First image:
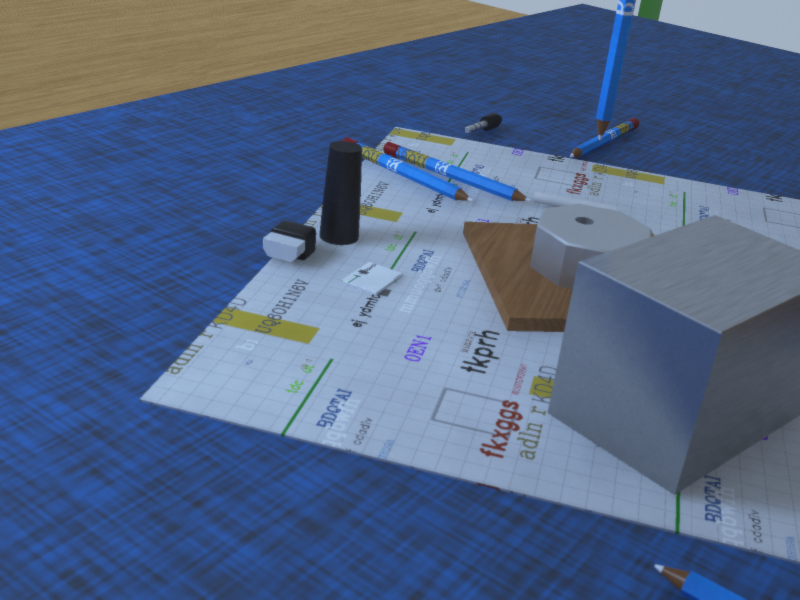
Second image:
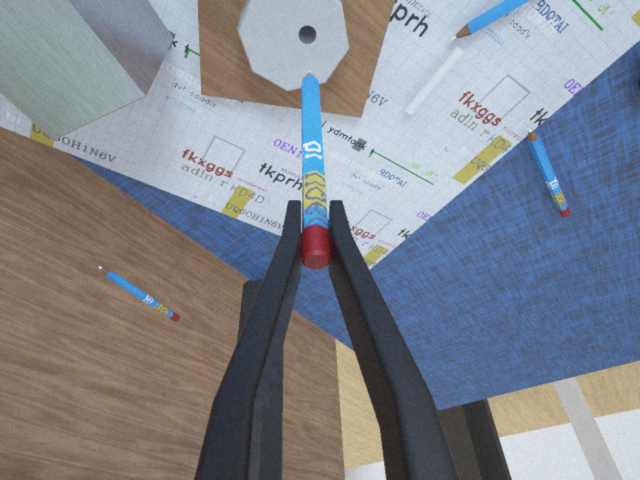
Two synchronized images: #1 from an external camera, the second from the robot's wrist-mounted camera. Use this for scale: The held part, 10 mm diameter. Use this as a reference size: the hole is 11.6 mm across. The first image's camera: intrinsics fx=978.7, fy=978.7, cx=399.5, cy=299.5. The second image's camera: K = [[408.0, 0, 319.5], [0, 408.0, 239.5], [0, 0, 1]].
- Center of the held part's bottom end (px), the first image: (599,139)
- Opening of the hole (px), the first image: (584,220)
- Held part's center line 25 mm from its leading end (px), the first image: (607,98)
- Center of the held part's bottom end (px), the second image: (309,72)
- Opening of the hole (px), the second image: (307,34)
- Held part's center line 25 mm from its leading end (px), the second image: (310,94)
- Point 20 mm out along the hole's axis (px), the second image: (308,48)
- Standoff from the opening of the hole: 51.9 mm
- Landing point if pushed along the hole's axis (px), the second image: (307,33)
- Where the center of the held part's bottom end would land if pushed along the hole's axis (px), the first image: (583,220)
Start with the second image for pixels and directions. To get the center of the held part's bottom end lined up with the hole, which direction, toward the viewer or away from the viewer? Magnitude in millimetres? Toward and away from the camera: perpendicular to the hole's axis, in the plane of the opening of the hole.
0.8 mm away
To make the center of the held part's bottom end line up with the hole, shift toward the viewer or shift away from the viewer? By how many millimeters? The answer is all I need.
0.8 mm away
